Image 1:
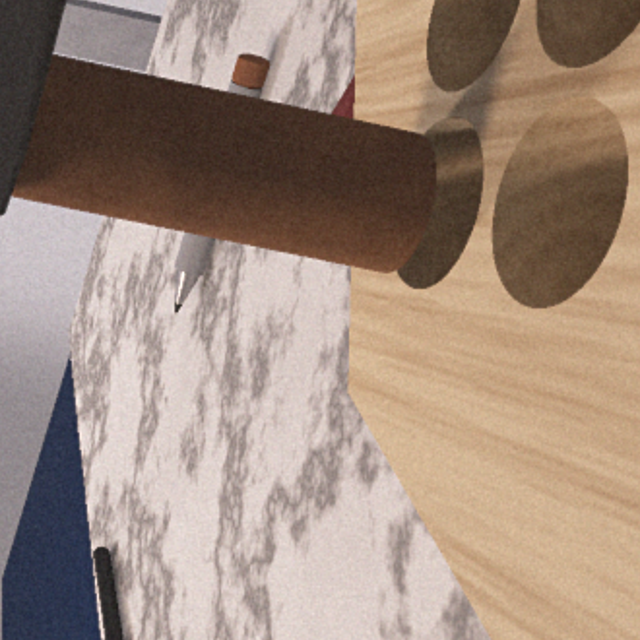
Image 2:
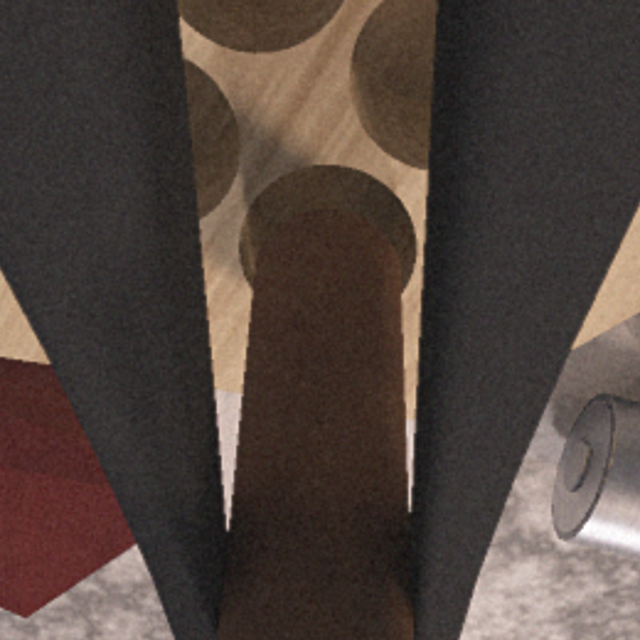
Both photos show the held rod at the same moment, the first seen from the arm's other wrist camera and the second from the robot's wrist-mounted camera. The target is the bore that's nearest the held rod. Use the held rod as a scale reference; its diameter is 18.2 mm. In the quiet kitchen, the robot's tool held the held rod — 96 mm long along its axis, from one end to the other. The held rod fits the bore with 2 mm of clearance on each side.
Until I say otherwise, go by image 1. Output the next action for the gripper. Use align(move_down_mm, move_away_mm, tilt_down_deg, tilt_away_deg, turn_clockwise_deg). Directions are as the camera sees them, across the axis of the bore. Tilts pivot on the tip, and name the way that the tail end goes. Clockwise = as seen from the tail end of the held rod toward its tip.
align(-0.9, -1.2, 0, 0, 0)
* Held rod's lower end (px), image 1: [398, 202]
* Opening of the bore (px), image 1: [433, 202]
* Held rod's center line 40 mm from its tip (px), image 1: [93, 138]
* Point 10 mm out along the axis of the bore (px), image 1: [358, 187]
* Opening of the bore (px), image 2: [328, 251]
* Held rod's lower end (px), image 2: [327, 278]
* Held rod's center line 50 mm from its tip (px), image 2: [319, 536]
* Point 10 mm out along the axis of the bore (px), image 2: [327, 293]
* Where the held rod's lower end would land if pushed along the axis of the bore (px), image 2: [327, 262]
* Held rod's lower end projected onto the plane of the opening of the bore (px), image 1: [427, 208]
